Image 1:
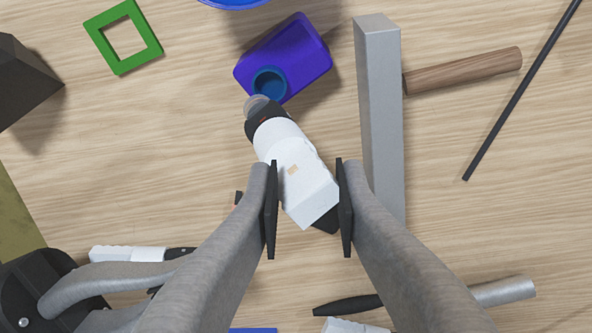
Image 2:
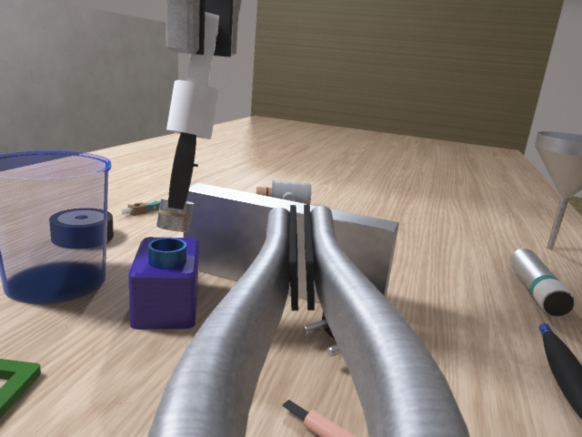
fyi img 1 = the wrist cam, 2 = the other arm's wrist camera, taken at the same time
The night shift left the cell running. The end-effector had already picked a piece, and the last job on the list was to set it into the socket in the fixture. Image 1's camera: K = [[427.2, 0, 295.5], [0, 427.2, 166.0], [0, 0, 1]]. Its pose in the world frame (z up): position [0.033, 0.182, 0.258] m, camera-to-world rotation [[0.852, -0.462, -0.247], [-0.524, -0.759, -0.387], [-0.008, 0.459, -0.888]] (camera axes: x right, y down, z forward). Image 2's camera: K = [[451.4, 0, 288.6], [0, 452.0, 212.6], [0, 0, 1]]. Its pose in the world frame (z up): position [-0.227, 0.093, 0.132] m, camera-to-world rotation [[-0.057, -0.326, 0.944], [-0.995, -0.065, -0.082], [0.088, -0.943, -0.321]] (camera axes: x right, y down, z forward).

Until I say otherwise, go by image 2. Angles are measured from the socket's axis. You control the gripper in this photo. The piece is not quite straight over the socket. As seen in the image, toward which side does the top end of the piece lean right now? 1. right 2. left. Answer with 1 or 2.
1

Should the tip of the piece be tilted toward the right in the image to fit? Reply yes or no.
yes

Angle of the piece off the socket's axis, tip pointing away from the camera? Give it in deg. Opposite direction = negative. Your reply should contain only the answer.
-13

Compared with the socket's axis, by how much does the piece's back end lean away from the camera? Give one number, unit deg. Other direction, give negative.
13

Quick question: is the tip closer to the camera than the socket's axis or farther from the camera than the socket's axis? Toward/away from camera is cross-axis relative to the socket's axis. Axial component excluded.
Closer

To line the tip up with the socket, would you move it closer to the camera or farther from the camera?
Farther

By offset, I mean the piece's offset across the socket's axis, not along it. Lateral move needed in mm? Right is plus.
-2.5 mm
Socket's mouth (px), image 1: x=269, y=86
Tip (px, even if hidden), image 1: x=257, y=108
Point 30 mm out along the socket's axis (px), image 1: x=264, y=105
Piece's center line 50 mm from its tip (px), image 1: x=280, y=145
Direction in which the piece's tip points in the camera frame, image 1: [-0.26, -0.42, 0.87]
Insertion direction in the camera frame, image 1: [0.01, -0.46, 0.89]
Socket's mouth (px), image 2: x=167, y=244
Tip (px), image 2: x=172, y=228
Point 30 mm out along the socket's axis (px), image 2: x=167, y=187
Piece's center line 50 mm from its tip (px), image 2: x=190, y=124
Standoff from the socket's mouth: 12.2 mm
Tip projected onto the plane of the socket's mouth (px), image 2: x=172, y=252
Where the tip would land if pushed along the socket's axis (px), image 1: x=259, y=100
